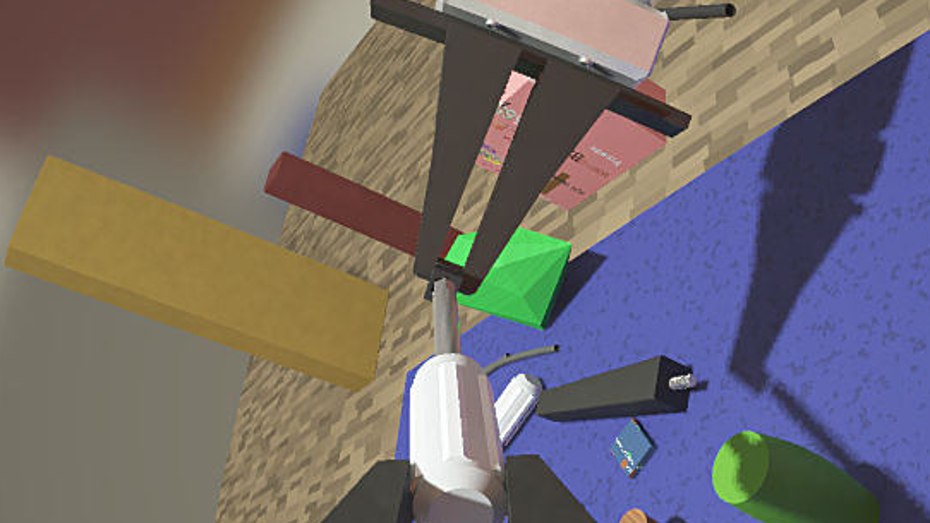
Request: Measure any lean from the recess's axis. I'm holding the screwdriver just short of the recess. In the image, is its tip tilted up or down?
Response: Up
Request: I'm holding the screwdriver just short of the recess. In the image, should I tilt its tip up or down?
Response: Down
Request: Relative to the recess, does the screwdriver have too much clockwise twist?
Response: No.
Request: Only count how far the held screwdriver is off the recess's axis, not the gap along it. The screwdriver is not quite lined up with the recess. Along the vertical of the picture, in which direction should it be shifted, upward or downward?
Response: Downward
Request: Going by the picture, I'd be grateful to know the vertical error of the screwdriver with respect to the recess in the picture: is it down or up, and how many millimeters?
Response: Up, 1.4 mm
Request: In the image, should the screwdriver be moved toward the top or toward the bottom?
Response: Bottom
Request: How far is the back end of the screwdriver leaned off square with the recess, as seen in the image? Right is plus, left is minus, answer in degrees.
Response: 3.2°
